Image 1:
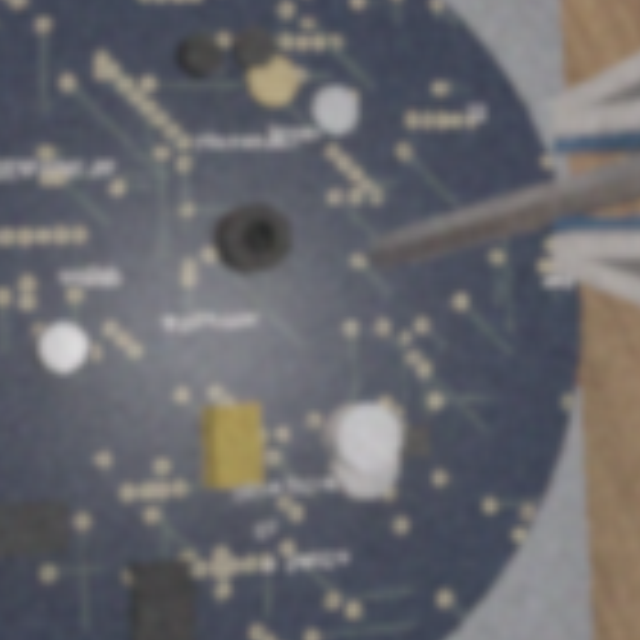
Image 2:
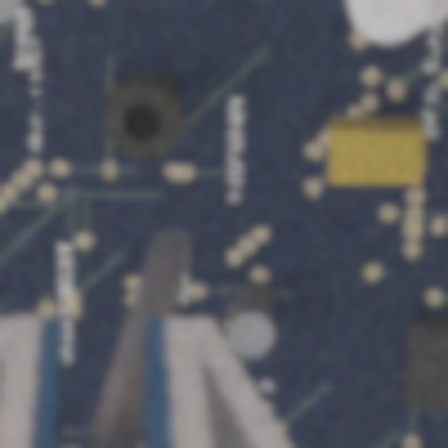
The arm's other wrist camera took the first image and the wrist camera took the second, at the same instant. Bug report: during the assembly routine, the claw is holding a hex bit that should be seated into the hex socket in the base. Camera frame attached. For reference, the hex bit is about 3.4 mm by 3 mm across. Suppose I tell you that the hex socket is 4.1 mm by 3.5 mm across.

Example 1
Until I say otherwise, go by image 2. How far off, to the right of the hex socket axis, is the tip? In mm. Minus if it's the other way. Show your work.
Tip at (172, 246), hex socket at (143, 122)
Gap along the axis ≈ 33.2 mm
Pushed straight in, it lands at (184, 122)
Its miss has a component of 40.4 px to the right
Scale that way ≈ 10.64 px/mm
Offset = 40.4 / 10.64 = 3.8 mm
Final answer: 3.8
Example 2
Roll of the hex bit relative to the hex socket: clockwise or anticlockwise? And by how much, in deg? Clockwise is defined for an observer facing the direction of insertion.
Unclear from this view: probably between 5 deg clockwise and 25 deg anticlockwise. A closer look or another angle would help.
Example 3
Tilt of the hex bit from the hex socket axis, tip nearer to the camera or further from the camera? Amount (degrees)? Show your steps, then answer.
If it were straight, the hex bit would be seen about 21° from end-on
It's seen about 19° from end-on
Its back end leans 21 - 19 = 2° nearer to the camera, so its tip points further from the camera
Final answer: further, 2 deg
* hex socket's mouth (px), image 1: (260, 236)
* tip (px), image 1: (382, 253)
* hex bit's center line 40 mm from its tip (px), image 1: (595, 190)
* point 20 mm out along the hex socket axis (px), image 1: (327, 223)
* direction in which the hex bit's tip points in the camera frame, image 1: [-0.52, 0.15, 0.84]
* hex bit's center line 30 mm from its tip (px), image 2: (129, 393)
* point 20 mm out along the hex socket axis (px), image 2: (132, 191)
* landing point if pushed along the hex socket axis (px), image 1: (262, 272)
